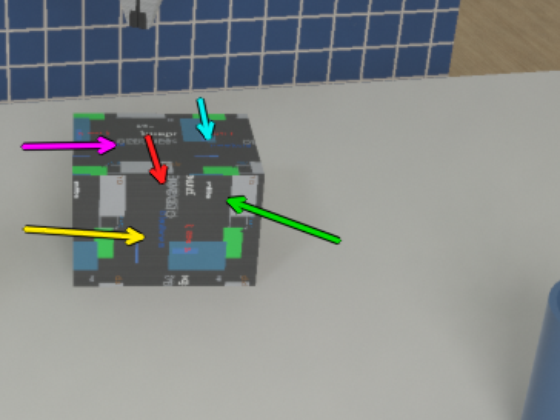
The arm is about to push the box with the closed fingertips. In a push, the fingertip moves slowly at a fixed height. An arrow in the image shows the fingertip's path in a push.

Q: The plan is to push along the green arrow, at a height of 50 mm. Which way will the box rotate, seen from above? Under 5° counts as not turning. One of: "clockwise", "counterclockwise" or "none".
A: none
